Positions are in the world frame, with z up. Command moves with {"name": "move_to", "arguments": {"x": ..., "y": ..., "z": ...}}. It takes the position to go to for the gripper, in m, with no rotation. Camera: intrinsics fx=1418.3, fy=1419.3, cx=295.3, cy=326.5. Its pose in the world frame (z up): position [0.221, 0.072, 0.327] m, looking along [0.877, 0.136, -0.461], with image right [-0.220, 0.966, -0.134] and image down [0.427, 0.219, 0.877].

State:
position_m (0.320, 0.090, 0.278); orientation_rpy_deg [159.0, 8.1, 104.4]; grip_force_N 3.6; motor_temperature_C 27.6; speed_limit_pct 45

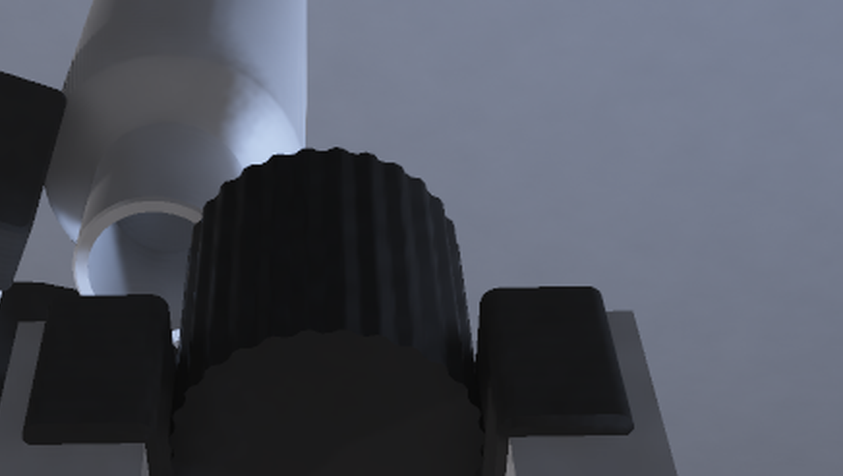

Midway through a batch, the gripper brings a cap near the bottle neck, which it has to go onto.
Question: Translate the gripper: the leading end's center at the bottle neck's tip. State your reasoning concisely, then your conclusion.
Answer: Now at (0.320, 0.090, 0.278)
Move by (0.015, -0.013, -0.004)
x: 0.320 + 0.015 = 0.335
y: 0.090 - 0.013 = 0.077
z: 0.278 - 0.004 = 0.274
So: {"name": "move_to", "arguments": {"x": 0.335, "y": 0.077, "z": 0.274}}
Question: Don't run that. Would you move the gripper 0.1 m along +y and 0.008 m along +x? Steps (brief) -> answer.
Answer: Now at (0.320, 0.090, 0.278)
Move by (0.008, 0.100, 0.000)
x: 0.320 + 0.008 = 0.328
y: 0.090 + 0.100 = 0.190
z: 0.278 + 0.000 = 0.278
So: {"name": "move_to", "arguments": {"x": 0.328, "y": 0.190, "z": 0.278}}
